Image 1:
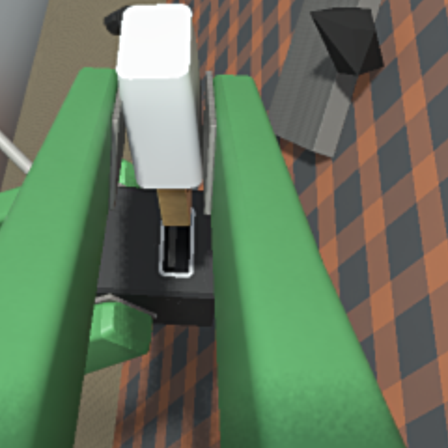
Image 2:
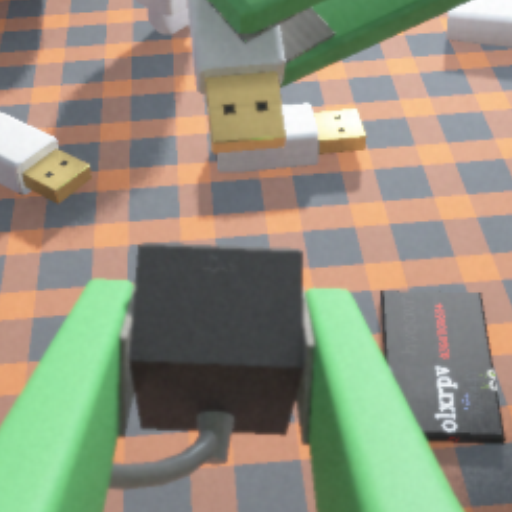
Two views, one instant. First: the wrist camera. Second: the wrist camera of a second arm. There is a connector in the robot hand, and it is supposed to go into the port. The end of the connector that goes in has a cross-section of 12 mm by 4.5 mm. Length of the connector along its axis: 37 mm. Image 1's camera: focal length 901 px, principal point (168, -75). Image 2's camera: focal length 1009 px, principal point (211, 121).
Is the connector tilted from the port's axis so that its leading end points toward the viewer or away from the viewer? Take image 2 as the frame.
away
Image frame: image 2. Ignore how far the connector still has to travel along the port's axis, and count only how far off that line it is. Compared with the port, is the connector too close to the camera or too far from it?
Too close
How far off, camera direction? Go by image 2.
0.7 mm too close to the camera.
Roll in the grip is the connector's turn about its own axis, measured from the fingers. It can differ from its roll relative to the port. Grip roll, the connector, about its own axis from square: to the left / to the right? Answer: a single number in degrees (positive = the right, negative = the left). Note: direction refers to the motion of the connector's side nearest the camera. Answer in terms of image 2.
-0.5
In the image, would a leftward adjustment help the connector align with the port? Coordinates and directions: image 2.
Yes
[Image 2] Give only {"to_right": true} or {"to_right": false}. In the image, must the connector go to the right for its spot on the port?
{"to_right": false}
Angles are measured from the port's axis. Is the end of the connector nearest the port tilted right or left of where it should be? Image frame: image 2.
right
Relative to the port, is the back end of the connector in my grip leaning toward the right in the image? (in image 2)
No
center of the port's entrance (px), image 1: (177, 240)
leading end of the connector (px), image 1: (178, 194)
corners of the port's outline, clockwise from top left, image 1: (165, 208), (191, 209), (189, 273), (162, 272)
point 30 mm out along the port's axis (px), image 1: (183, 166)
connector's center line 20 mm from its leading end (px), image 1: (166, 118)
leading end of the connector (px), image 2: (249, 145)
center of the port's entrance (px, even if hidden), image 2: (219, 308)
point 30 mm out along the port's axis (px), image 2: (225, 134)
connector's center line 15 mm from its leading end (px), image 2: (238, 63)
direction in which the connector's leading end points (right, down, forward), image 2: [0.10, 0.90, -0.42]
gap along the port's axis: 27.7 mm
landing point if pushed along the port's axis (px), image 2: (245, 307)
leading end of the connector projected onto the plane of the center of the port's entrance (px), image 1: (172, 259)
